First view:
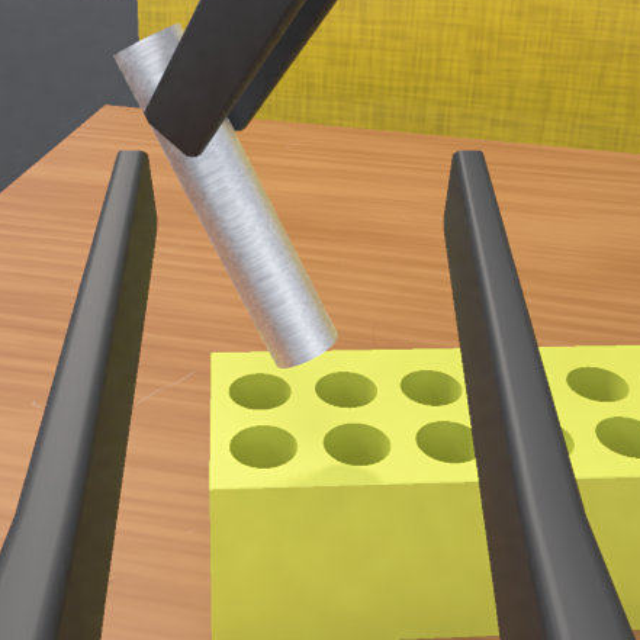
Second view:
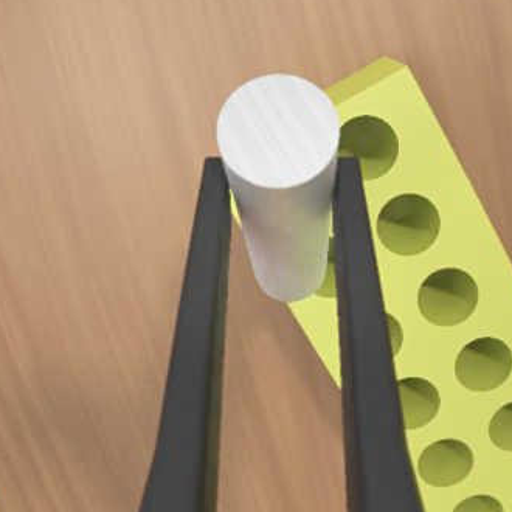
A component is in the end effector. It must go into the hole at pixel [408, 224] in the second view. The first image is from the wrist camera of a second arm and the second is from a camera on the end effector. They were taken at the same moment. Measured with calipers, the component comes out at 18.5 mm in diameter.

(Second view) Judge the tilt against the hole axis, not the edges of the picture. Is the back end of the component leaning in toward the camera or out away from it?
toward
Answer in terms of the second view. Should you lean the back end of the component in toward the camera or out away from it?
away
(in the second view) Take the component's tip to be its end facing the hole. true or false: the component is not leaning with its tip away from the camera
false
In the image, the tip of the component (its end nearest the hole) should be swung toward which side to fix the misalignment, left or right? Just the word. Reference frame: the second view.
right
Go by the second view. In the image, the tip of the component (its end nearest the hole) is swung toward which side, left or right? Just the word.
left
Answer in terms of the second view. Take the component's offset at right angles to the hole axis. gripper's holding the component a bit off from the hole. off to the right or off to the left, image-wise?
to the left
